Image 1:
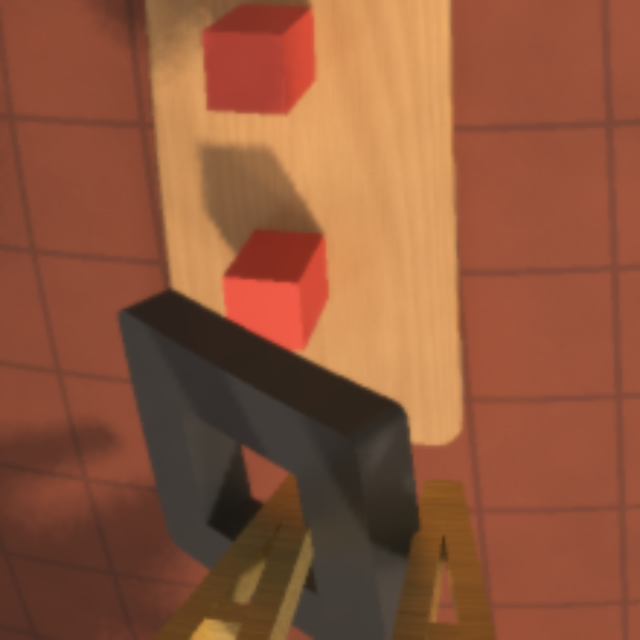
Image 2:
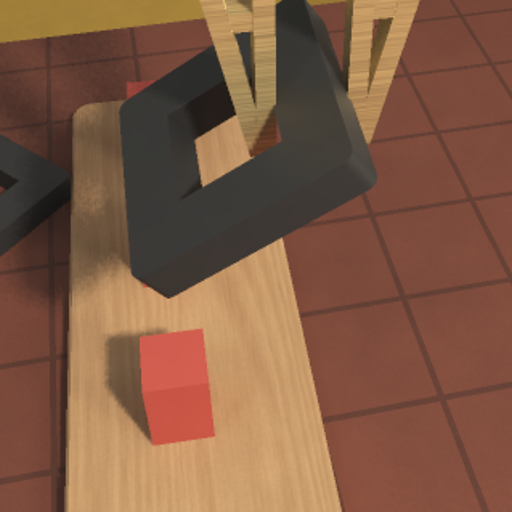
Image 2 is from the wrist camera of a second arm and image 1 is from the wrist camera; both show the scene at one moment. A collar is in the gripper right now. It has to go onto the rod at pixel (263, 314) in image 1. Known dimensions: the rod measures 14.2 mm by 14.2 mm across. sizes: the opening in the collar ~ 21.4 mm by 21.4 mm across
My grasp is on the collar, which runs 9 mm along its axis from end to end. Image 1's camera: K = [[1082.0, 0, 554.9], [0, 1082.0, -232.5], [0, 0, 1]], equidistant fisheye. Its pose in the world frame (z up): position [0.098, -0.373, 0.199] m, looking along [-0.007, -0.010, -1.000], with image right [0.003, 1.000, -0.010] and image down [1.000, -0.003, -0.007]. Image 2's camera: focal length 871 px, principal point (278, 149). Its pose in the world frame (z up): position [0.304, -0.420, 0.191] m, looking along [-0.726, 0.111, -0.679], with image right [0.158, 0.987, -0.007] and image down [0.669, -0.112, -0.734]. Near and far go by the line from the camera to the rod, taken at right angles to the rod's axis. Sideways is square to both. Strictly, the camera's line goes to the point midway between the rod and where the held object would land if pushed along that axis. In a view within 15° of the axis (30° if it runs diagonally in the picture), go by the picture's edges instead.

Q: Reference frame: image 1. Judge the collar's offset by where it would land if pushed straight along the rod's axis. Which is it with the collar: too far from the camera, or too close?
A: Too close to the camera, 13.0 mm.
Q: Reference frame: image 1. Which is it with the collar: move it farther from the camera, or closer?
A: Move it farther from the camera, 13.0 mm.
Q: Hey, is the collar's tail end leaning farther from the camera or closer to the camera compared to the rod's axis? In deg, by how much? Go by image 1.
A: farther, 19°
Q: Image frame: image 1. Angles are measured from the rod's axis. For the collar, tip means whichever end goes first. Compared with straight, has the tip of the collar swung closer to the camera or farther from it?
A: closer
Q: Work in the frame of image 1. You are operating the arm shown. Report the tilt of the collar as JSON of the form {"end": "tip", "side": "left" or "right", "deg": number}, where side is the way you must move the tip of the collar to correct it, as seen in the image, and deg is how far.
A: {"end": "tip", "side": "left", "deg": 28}
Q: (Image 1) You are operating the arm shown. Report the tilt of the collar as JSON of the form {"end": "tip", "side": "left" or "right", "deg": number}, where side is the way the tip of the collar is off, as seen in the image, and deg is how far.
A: {"end": "tip", "side": "right", "deg": 28}
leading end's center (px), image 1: (295, 472)
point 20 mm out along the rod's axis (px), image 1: (232, 369)
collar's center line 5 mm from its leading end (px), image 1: (267, 489)
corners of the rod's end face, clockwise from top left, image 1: (221, 276), (298, 283), (304, 351), (229, 343)
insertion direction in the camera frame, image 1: [0.01, 0.01, 1.00]
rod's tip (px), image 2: (173, 359)
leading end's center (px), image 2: (248, 152)
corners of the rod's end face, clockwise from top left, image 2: (139, 336), (202, 328), (209, 382), (142, 392)
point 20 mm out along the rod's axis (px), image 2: (164, 302)
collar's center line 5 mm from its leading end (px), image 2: (232, 138)
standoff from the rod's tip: 53.5 mm
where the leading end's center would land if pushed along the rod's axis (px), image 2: (255, 327)
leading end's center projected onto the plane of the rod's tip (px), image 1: (364, 296)
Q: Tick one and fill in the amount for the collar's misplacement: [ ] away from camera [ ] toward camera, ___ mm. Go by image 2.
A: Away from camera, 5.9 mm
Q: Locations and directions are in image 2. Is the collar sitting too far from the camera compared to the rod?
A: Yes
